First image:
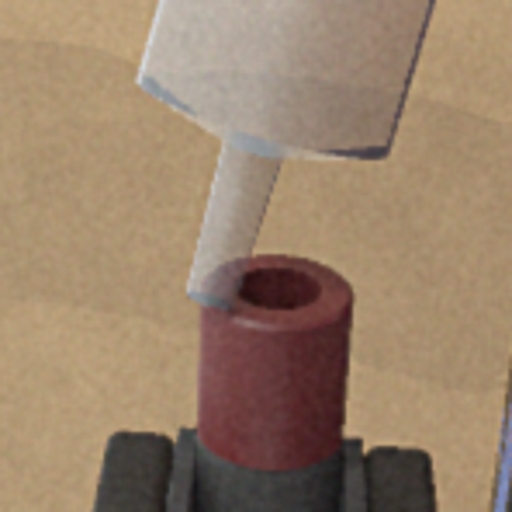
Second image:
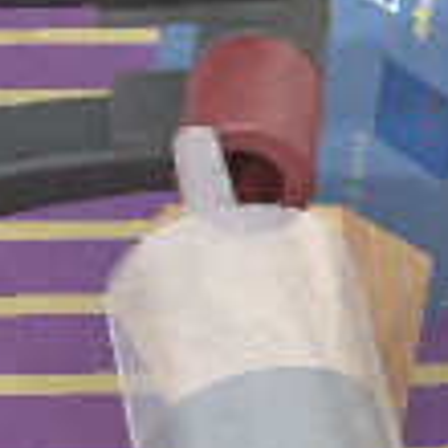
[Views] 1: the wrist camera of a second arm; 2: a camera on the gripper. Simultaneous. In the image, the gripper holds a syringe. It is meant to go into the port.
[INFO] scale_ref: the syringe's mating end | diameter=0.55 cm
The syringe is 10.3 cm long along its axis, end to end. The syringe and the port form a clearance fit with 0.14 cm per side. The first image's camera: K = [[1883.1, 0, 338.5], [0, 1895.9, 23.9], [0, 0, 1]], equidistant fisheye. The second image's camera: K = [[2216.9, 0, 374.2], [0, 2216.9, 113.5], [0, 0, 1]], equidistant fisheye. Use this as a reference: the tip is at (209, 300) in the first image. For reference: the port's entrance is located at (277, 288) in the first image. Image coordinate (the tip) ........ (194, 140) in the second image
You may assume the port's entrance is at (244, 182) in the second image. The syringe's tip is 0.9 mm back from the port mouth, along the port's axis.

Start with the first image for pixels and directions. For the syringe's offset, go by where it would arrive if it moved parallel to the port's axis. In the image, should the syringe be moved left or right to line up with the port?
Right
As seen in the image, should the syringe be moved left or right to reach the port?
Right
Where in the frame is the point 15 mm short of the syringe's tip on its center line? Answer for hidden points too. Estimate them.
(255, 143)
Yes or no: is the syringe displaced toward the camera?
Yes
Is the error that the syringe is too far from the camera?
No
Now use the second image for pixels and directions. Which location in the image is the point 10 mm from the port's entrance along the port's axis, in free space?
(236, 248)
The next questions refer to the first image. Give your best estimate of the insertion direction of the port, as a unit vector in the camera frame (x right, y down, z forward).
[-0.06, 0.93, 0.35]
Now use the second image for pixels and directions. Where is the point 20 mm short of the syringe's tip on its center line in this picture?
(232, 303)
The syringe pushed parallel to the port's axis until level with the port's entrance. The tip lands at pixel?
(195, 134)
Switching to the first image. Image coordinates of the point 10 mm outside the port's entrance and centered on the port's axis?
(282, 191)
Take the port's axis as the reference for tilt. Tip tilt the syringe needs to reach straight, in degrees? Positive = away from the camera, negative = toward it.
+15°
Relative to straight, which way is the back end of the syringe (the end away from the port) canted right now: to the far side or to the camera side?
Far side
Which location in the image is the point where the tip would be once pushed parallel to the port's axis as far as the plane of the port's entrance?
(209, 308)
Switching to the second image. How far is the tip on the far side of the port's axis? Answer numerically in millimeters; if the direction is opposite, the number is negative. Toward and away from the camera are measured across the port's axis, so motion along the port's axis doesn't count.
-5
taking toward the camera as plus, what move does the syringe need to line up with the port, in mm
-5 mm
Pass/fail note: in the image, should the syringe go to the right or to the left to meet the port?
To the right
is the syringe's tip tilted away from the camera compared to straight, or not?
no
